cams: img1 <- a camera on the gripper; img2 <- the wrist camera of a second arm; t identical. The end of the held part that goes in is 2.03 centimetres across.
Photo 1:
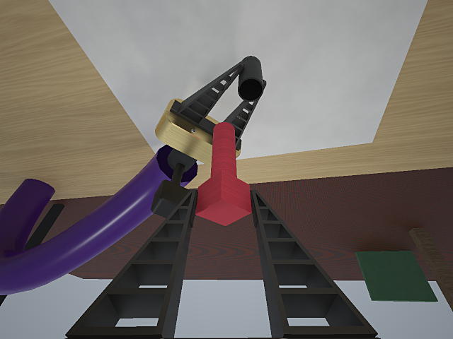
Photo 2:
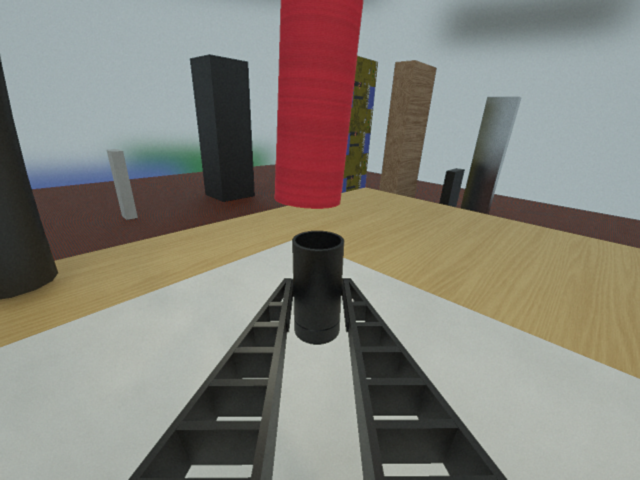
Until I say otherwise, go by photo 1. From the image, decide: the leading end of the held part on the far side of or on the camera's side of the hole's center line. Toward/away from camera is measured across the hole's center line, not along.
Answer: Far side

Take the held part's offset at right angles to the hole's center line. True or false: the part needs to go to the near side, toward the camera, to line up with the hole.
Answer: True
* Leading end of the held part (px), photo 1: (224, 130)
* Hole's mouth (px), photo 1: (250, 90)
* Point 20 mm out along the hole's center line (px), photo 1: (250, 101)
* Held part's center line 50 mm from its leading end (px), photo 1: (223, 171)
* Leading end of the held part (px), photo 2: (307, 199)
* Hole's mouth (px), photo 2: (318, 239)
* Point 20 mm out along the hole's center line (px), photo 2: (318, 197)
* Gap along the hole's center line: 28.1 mm
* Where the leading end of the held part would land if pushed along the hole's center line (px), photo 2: (307, 278)
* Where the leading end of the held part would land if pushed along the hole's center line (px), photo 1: (226, 114)
